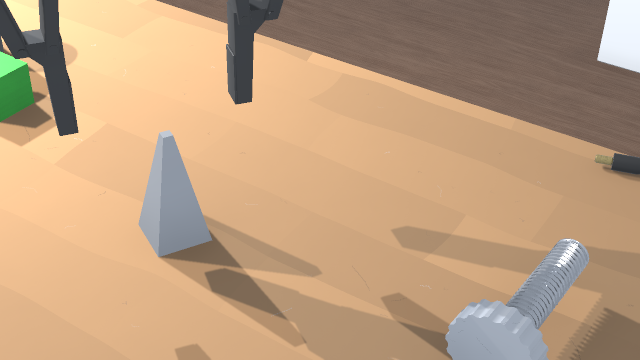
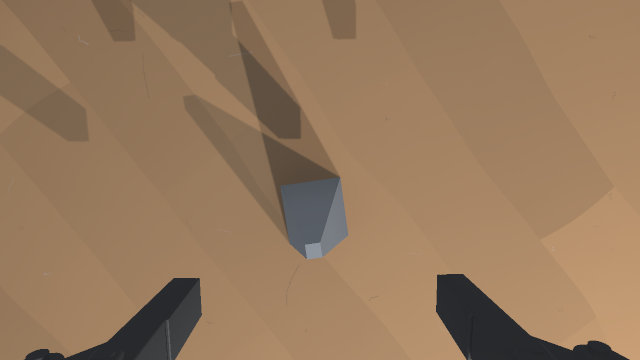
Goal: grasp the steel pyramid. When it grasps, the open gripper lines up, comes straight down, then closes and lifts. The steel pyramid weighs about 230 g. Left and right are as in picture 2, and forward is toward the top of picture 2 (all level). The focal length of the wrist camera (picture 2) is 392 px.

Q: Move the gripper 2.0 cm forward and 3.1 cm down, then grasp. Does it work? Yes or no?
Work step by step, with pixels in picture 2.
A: Open fingertips: [220, 221] and [417, 219]
Their height above the table: 4.3 cm
Way in: clear.
The fingers overlap it by 2.6 cm from their tips.
Width at the pads: 1.6 cm
Once gripped, the pads press on it about 10° from head-on.
Weight: about 230 g
Center of mass: [314, 219], 0.4 cm horizontally from the middle of where it's gripped
The pads can hold that.
Answer: Yes

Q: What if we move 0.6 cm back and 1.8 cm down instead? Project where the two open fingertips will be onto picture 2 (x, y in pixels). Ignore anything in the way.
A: [214, 290] and [422, 287]
